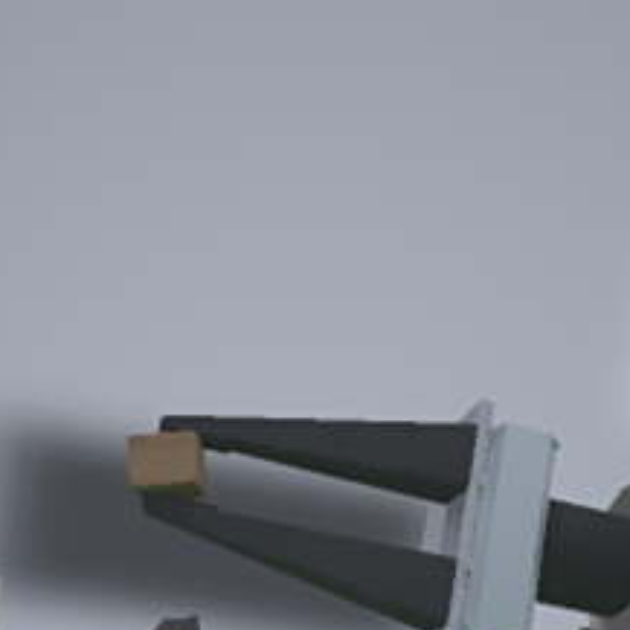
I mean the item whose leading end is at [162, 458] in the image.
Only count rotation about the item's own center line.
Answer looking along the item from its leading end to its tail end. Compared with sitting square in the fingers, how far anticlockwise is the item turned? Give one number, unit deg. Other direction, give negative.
14
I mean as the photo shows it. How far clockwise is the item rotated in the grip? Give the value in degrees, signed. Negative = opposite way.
-14
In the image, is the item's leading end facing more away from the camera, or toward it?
Toward
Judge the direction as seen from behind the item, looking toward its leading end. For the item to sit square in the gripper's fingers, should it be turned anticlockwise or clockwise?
Anticlockwise
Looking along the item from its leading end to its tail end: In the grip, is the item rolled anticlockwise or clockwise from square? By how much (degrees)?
14 degrees anticlockwise
